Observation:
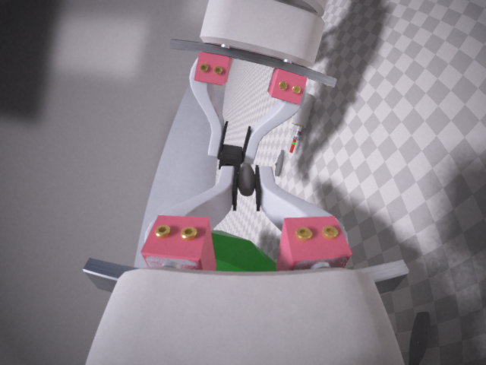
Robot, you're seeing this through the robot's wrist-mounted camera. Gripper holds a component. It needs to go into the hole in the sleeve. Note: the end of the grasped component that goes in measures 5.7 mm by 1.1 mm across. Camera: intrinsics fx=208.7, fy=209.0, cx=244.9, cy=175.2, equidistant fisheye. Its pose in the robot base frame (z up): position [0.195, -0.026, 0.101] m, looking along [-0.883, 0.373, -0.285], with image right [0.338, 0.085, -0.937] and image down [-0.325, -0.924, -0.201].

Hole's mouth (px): [229, 165]
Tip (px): [246, 163]
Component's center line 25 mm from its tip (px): [246, 186]
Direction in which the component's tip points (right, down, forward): [0.01, -0.49, 0.87]
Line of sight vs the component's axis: 26 degrees
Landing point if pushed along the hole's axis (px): [246, 160]

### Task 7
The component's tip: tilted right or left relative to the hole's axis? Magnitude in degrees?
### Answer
0 degrees

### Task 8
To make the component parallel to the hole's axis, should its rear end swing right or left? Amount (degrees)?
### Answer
0 degrees

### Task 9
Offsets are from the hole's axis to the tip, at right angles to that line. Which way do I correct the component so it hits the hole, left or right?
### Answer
left

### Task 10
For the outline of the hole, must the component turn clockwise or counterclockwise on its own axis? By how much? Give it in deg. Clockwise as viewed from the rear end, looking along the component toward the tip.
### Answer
Hard to tell from this view: probably between 6 degrees clockwise and 23 degrees counterclockwise. A closer look or another angle would help.

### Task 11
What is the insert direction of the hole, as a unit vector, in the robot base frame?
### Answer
[-0.61, 0.78, -0.16]

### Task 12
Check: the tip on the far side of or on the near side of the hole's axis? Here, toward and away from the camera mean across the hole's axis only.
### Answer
Near side

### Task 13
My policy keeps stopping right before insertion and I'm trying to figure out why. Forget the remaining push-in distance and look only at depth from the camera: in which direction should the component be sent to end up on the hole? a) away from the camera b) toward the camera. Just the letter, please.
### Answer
a

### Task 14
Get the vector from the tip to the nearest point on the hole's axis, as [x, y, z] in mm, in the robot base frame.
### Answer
[-6.1, -3.0, 8.5]

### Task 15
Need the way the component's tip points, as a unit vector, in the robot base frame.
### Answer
[-0.61, 0.78, -0.16]

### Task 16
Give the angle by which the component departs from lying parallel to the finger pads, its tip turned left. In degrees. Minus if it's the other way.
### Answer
0
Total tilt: 0 degrees
